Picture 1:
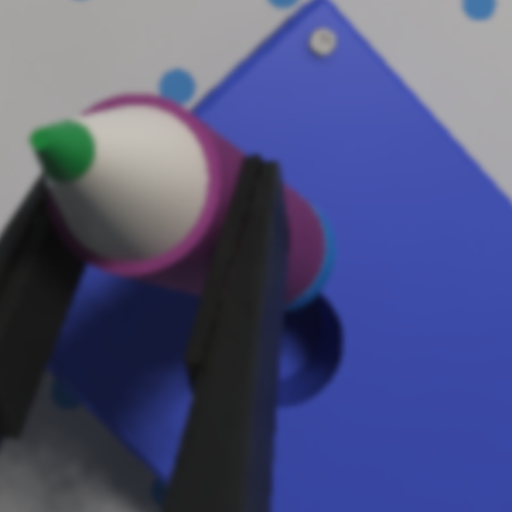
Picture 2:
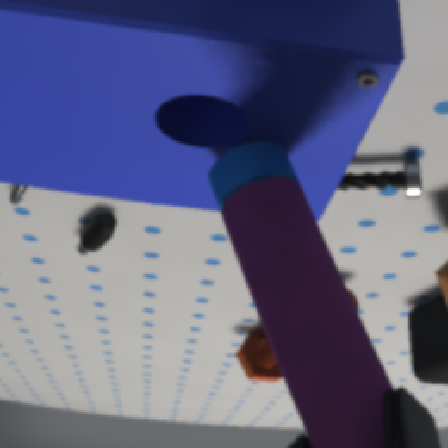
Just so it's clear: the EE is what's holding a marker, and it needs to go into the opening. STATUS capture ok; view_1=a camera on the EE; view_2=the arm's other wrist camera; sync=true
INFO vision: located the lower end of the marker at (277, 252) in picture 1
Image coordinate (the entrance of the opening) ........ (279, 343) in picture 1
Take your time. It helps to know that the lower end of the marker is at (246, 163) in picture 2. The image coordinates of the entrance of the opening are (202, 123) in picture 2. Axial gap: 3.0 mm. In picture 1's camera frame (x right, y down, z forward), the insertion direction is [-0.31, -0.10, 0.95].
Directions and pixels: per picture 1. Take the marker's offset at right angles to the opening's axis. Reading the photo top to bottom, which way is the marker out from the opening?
Toward the top

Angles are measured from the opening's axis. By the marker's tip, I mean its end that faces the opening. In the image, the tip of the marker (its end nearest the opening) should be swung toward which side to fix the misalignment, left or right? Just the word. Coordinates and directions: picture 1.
left

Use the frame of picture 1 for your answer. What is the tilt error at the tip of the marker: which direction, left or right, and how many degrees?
Right, 18°

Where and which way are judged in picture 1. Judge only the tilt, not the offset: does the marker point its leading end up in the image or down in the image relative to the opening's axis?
down

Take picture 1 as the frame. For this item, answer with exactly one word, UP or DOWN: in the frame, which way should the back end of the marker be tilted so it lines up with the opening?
DOWN

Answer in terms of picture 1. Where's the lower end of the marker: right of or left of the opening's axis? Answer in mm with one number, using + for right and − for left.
-0.4

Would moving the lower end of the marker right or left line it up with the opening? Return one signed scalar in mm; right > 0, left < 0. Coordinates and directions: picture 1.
+0.4
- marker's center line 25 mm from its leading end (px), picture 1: (241, 235)
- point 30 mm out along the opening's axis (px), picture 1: (308, 377)
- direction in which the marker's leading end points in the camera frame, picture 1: [0.00, 0.08, 1.00]
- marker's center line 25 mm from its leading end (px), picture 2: (286, 264)
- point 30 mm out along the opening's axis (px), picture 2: (190, 259)
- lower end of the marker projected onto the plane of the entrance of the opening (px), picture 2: (247, 152)
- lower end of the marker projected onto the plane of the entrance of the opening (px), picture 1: (275, 251)
